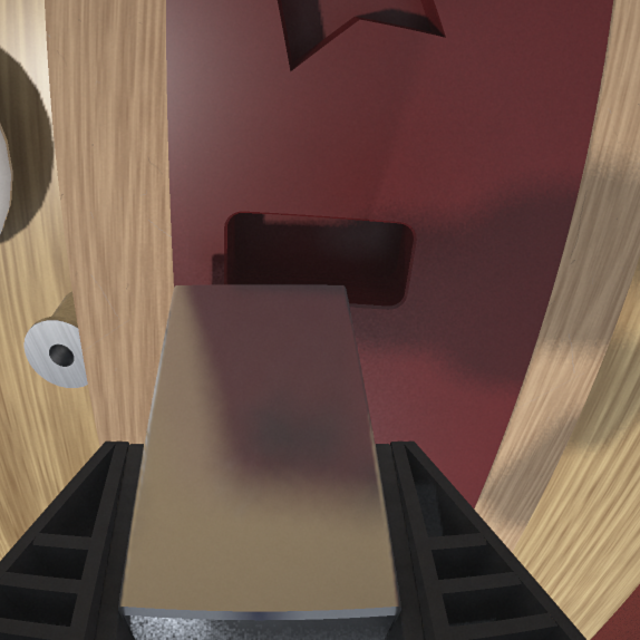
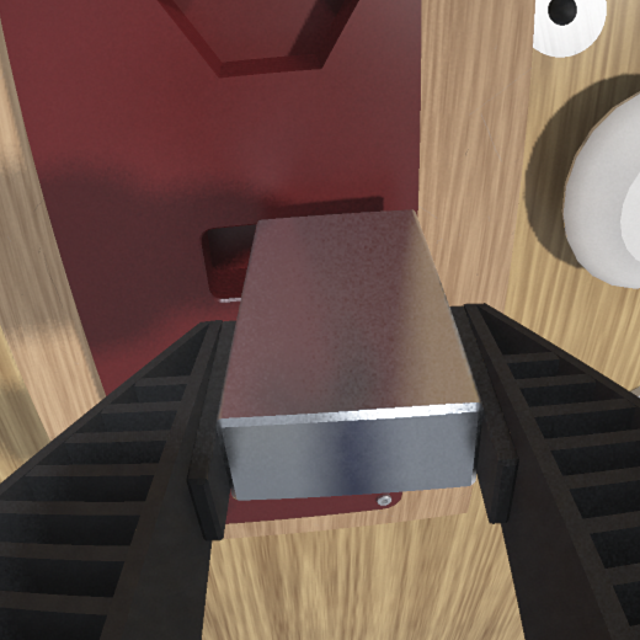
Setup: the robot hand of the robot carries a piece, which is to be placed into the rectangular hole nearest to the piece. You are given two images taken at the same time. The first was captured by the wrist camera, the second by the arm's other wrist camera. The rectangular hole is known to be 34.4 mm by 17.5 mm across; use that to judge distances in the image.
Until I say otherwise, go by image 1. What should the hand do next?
Tilt the piece's rear end 5° to the left and 6° toward the viewer, pivoting on its tip. Move the piece 10.1 mm to the right and 7.3 mm toward the viewer. Then slide it straight in.
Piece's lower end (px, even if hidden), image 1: [259, 312]
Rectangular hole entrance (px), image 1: [318, 262]
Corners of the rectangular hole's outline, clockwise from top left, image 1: [226, 212], [416, 225], [402, 308], [226, 296]
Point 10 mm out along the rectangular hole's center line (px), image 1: [319, 287]
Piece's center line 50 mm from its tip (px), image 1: [259, 565]
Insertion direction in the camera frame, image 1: [0.08, -0.53, 0.85]
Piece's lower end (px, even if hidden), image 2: [338, 244]
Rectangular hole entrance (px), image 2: [286, 259]
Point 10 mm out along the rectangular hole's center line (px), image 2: [289, 286]
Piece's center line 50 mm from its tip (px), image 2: [349, 406]
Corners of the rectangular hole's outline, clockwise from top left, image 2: [198, 231], [367, 215], [368, 287], [211, 301]
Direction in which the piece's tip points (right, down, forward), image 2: [0.01, -0.54, 0.84]
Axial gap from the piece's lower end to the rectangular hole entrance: 7.9 mm
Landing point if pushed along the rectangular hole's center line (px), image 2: [333, 225]
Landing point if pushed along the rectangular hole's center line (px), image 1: [263, 291]
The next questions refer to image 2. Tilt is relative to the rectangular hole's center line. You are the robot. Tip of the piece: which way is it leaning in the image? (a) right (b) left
a
